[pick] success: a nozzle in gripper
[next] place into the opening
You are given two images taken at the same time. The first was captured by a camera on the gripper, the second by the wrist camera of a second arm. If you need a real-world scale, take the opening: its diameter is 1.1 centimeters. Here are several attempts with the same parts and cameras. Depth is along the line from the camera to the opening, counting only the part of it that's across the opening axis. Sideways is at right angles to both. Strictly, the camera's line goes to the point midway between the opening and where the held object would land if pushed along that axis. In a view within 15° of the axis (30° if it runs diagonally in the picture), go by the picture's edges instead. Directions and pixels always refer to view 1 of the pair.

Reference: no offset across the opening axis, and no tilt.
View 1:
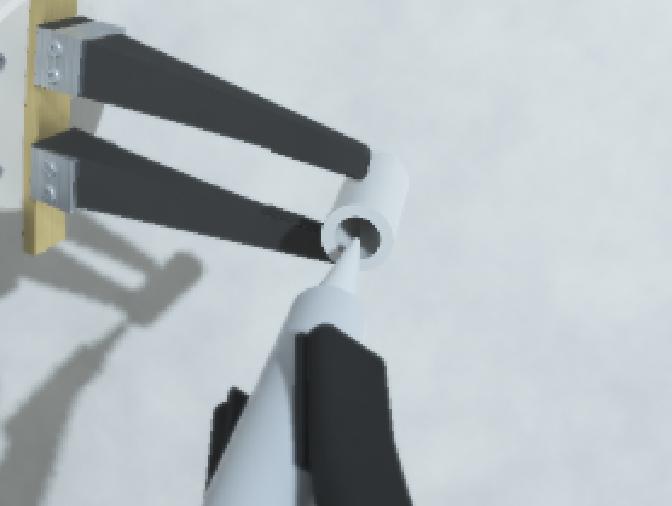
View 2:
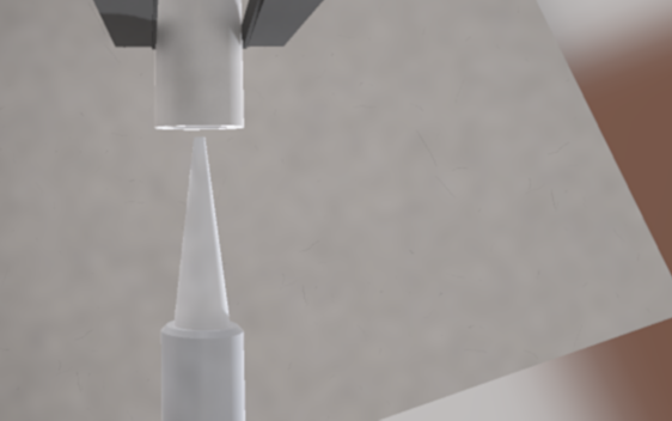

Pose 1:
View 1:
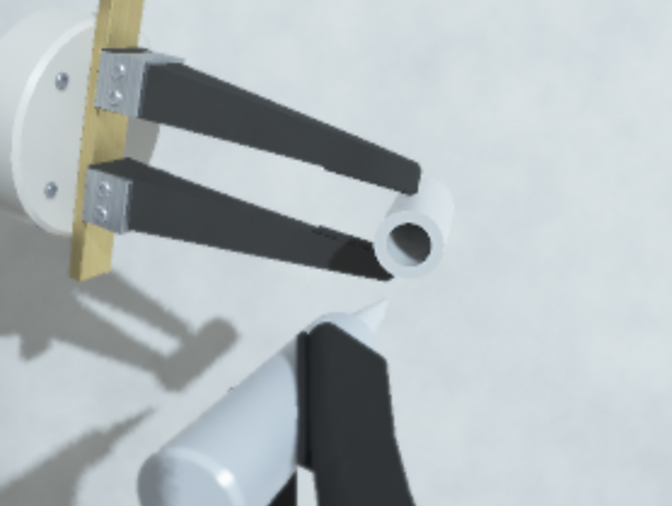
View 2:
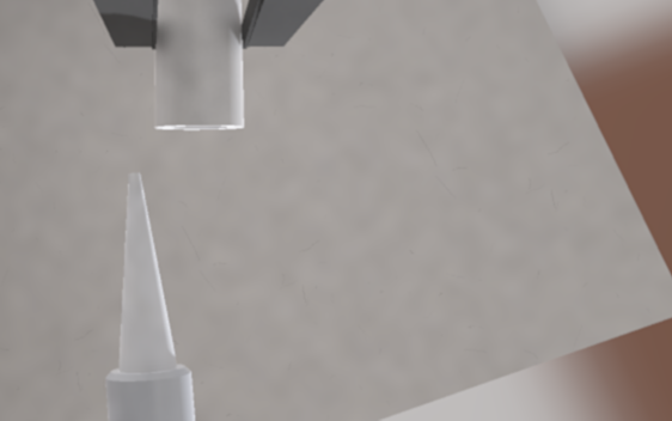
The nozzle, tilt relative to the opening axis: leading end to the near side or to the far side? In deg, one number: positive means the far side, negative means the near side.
3

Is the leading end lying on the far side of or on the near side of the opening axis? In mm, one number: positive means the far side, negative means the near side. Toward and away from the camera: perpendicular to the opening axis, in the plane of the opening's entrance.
13
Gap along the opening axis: 9 mm
